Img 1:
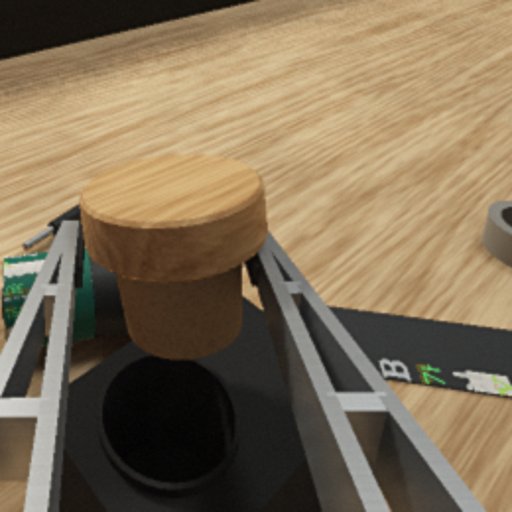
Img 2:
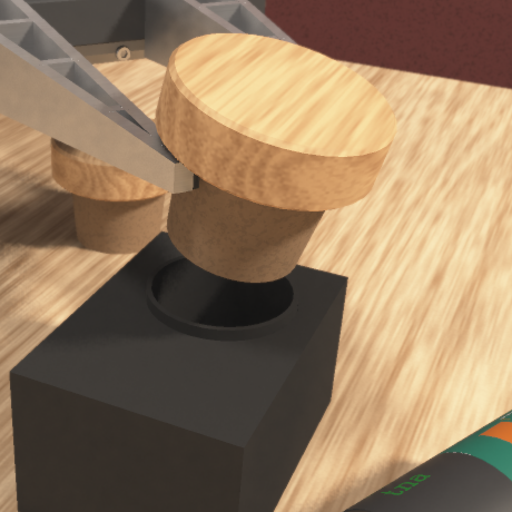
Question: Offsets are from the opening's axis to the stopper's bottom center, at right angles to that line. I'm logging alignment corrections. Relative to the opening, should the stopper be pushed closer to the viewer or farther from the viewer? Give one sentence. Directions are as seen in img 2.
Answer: It should be pushed farther from the viewer.
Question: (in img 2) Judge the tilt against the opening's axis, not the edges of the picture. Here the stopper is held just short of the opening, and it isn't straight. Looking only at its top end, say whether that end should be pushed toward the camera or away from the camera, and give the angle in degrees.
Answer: Away from the camera, 7°
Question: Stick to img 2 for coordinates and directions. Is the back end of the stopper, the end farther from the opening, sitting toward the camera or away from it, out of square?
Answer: Toward the camera
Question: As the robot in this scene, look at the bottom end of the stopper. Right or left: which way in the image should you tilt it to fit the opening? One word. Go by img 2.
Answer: right
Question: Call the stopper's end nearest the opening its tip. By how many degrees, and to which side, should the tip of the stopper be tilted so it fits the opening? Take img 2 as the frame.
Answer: 12° to the right
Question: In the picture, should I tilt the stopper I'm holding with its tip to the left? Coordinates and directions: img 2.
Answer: No
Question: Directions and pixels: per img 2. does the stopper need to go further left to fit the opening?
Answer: yes
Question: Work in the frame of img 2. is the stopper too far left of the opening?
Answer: no
